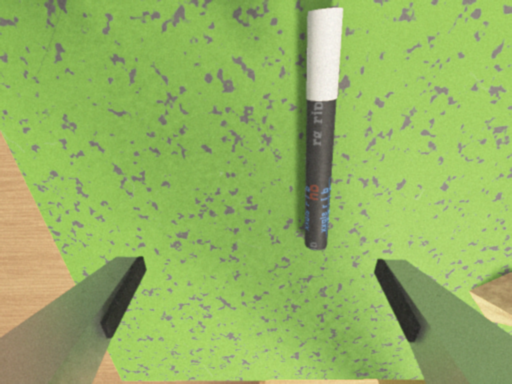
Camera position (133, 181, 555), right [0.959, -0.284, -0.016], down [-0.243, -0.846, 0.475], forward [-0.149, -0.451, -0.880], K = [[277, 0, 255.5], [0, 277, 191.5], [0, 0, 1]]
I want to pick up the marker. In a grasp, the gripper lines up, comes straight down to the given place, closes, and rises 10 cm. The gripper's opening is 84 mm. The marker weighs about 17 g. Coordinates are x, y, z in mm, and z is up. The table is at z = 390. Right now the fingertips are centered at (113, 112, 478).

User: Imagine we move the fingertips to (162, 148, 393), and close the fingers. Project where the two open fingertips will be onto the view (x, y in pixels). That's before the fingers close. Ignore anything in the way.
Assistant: (251, 90) and (403, 90)

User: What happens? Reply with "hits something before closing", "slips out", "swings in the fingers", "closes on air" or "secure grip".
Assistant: secure grip
